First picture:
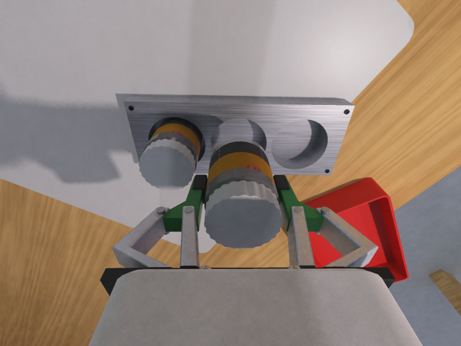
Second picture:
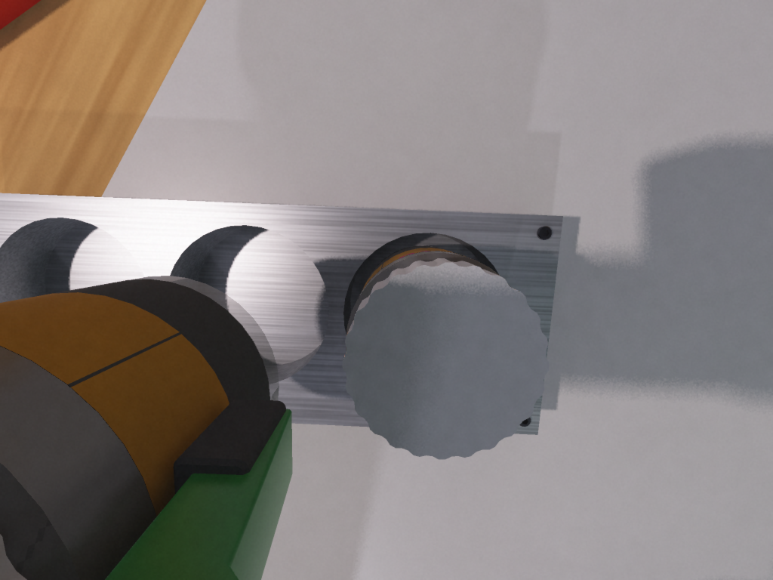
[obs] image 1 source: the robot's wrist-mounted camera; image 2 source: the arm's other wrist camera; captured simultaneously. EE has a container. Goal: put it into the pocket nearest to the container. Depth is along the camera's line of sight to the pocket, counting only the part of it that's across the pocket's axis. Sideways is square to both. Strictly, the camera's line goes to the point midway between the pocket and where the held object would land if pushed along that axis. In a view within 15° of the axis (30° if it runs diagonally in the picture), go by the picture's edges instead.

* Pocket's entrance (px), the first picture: [238, 145]
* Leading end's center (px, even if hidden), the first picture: [238, 162]
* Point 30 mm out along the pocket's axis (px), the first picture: [239, 161]
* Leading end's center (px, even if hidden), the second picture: [179, 377]
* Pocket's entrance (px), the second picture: [247, 308]
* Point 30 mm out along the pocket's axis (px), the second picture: [199, 333]
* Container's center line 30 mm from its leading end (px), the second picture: [51, 463]
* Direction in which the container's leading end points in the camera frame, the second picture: [0.02, -0.16, 0.99]
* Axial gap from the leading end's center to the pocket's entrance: 42.3 mm
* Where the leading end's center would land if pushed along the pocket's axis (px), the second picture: [252, 327]
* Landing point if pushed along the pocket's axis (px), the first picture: [236, 139]
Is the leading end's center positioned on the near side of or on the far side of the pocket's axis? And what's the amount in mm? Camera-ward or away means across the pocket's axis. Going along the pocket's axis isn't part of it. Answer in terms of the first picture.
Near side, 6.4 mm
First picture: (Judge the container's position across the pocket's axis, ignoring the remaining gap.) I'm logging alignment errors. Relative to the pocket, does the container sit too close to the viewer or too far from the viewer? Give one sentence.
It sits too close to the viewer.
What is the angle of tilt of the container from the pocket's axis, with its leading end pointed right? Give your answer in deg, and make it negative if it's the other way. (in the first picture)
0
